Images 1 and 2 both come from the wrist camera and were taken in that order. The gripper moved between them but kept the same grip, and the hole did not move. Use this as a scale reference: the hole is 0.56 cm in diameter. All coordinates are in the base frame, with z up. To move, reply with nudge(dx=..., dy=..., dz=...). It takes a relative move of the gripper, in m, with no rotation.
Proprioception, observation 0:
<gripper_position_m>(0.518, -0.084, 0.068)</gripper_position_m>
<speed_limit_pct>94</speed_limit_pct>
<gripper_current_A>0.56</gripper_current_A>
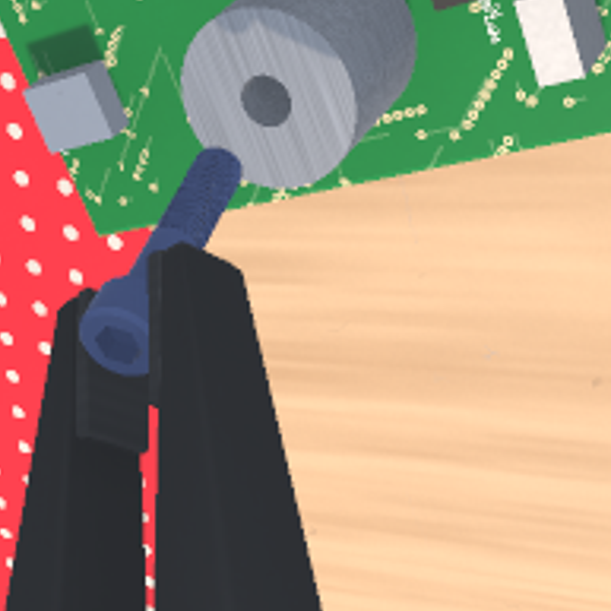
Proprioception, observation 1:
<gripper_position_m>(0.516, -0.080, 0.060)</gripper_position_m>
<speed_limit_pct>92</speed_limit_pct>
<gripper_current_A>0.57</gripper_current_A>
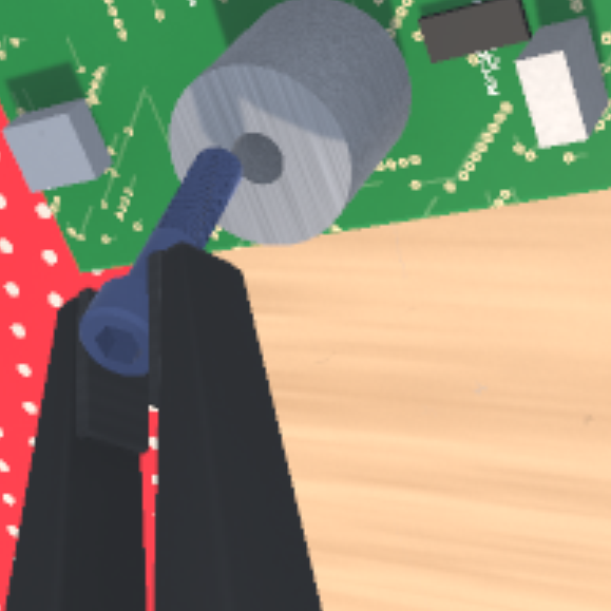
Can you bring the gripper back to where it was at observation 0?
nudge(dx=0.002, dy=-0.004, dz=0.008)
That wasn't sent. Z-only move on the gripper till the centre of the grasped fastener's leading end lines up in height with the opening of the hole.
nudge(dx=0.000, dy=0.000, dz=-0.003)
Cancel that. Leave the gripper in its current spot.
nudge(dx=0.000, dy=0.000, dz=0.000)
